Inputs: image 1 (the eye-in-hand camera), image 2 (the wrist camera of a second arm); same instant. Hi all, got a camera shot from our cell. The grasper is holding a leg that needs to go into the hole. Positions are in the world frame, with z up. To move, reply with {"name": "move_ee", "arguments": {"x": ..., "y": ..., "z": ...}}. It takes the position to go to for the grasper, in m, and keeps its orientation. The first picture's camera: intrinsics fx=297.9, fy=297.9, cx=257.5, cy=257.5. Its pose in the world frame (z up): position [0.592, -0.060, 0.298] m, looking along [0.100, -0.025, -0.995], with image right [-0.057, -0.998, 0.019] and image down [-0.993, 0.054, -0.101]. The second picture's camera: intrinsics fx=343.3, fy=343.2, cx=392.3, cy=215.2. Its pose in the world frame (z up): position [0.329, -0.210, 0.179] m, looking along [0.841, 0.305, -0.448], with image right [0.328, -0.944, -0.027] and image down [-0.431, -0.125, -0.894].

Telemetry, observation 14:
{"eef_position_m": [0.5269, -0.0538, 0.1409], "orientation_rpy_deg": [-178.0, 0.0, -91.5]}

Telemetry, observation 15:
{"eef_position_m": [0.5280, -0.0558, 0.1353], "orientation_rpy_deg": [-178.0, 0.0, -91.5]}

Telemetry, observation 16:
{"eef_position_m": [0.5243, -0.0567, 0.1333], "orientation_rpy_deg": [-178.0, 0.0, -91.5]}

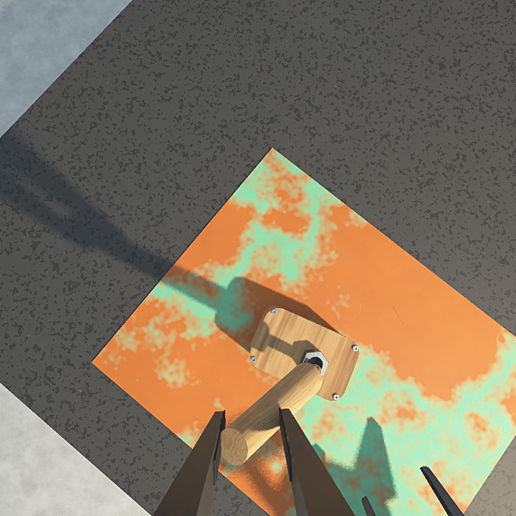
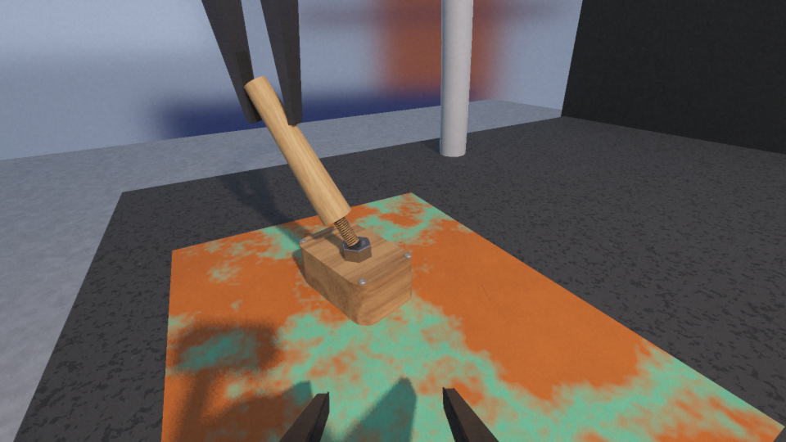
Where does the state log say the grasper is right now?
[0.5243, -0.0567, 0.1333]

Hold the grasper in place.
{"name": "move_ee", "arguments": {"x": 0.5243, "y": -0.0567, "z": 0.1333}}

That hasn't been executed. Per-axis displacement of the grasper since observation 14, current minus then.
[-0.0026, -0.0029, -0.0076]

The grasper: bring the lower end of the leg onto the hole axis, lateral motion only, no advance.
{"name": "move_ee", "arguments": {"x": 0.5283, "y": -0.0571, "z": 0.1333}}

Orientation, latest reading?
[-178.0, 0.0, -91.5]
